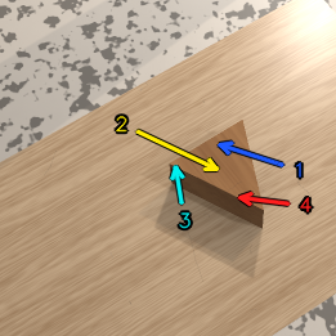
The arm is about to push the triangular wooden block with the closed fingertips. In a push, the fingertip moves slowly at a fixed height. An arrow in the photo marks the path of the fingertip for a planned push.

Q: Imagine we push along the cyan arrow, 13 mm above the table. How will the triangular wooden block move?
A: It slides, and turns clockwise by about 20° (seen from above).
